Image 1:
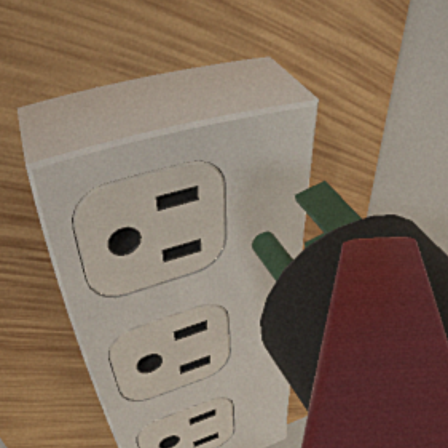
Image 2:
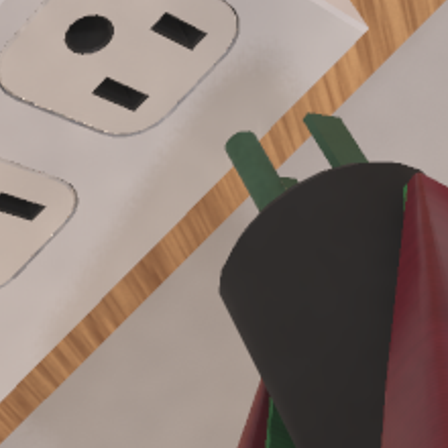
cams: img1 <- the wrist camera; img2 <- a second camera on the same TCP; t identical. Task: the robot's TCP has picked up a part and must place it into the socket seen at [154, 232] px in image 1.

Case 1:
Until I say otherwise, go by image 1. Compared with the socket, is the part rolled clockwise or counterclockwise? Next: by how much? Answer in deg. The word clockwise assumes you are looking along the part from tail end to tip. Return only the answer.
14 degrees counterclockwise

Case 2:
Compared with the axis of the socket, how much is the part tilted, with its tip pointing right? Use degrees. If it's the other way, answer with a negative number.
-2

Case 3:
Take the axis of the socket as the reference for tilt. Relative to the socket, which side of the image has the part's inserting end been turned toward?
Left

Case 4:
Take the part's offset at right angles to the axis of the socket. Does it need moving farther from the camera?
No.

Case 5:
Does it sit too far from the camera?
Yes.
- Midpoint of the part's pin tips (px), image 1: x=289, y=226
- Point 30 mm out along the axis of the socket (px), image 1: x=211, y=347
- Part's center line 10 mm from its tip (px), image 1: x=316, y=259
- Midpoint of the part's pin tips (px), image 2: x=271, y=144
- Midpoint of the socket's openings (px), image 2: x=122, y=50
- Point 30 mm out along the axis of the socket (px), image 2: x=199, y=208
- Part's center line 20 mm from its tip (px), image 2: x=331, y=246
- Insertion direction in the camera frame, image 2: [-0.43, -0.69, 0.58]
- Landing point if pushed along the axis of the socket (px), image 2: x=244, y=96
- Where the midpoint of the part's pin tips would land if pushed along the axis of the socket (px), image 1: x=266, y=195
